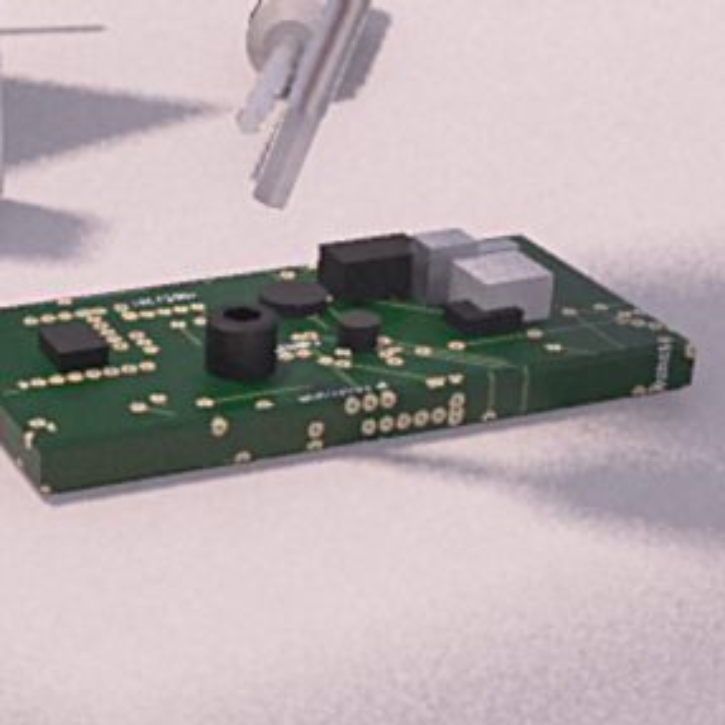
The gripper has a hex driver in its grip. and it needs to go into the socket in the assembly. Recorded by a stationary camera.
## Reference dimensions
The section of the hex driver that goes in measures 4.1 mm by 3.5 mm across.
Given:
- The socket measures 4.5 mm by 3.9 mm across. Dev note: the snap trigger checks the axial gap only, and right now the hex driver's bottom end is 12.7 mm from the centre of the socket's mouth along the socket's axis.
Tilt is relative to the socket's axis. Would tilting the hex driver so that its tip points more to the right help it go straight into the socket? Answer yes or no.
yes
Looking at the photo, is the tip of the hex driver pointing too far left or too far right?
It's pointing too far left.
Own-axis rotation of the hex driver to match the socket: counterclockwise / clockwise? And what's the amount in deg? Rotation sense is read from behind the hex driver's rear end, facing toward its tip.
Unclear from this view: somewhere between 16° clockwise and 13° counterclockwise. I'd look again from closer, or from another side.
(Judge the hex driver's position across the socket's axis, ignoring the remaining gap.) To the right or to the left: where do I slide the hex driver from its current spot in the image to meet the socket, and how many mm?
To the left, 2.2 mm
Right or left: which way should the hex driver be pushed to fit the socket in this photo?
It should be pushed to the left.
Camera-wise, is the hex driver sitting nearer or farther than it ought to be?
nearer
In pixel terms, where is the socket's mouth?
(242, 314)
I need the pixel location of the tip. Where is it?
(268, 200)
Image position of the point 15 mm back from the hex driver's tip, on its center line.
(325, 60)
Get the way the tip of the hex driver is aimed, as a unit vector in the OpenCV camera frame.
[-0.32, 0.81, 0.50]
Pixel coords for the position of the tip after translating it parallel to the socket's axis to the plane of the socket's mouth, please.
(263, 319)
